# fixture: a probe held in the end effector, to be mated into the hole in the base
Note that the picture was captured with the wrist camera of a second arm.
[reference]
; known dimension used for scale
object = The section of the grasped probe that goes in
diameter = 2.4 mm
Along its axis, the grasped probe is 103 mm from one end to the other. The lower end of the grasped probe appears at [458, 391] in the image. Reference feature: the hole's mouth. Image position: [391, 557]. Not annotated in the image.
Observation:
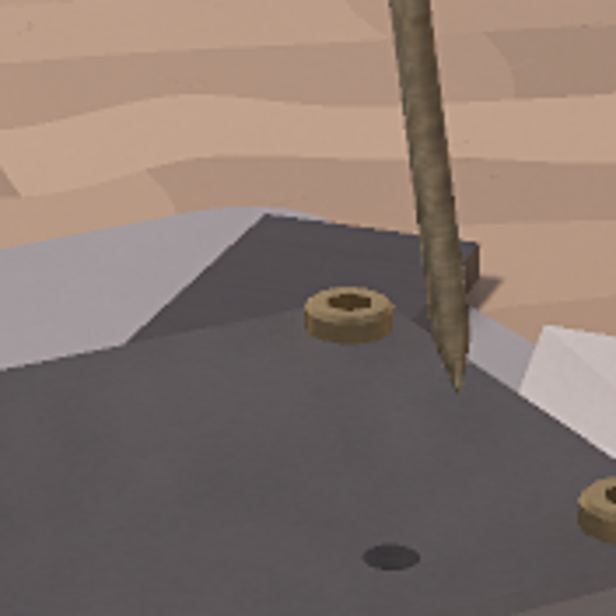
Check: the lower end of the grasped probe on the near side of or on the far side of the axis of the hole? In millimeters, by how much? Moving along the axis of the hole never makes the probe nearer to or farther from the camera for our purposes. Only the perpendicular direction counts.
far side, 3.1 mm
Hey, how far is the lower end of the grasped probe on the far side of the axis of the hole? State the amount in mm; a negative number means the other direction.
3.1
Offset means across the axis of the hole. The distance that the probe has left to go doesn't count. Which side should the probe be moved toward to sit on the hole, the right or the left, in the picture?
left
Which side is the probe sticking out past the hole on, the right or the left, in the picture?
right
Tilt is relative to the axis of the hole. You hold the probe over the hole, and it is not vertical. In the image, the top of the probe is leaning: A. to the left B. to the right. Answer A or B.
A
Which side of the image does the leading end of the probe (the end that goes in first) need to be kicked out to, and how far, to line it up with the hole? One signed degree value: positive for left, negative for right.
8°
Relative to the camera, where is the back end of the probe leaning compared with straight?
Away from the camera
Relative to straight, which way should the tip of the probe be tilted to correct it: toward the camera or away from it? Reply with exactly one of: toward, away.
away
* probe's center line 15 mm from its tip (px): [428, 152]
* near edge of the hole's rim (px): [390, 570]
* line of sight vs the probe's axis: 71 deg
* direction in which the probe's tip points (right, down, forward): [0.14, 0.91, 0.38]
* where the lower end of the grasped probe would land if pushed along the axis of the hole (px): [454, 536]
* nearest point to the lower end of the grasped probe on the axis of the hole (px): [394, 411]
